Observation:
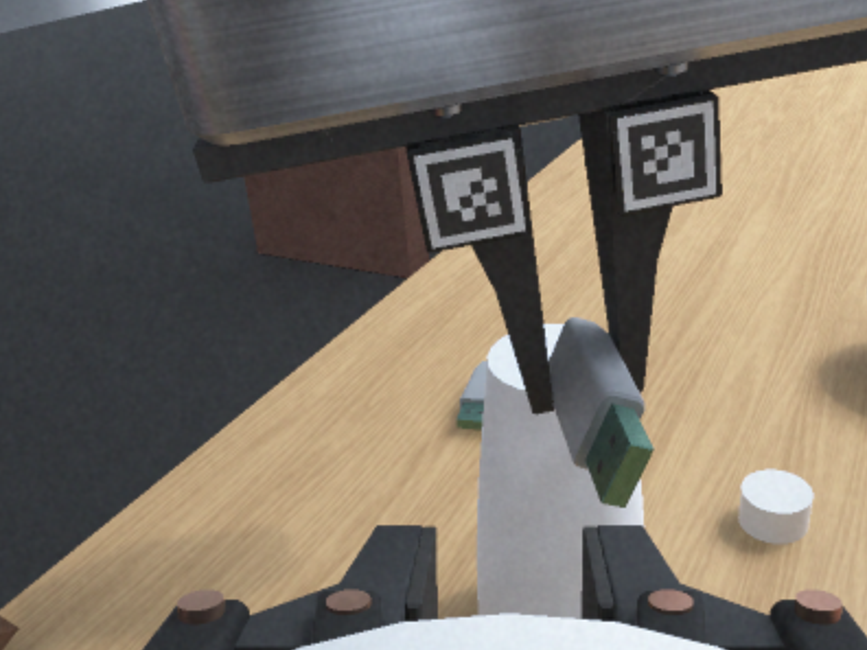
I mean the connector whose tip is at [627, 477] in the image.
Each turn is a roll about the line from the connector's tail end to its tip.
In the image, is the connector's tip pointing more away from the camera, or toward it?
Toward

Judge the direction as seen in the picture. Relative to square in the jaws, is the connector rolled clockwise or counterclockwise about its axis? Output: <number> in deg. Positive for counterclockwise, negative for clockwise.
-28

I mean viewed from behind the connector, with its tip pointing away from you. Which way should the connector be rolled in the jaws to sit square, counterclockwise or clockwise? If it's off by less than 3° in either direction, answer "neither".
Clockwise

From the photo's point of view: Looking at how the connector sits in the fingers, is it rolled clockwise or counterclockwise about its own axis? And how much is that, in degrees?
28° clockwise

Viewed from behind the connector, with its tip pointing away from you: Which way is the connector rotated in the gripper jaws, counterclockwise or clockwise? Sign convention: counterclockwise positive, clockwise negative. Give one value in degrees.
28
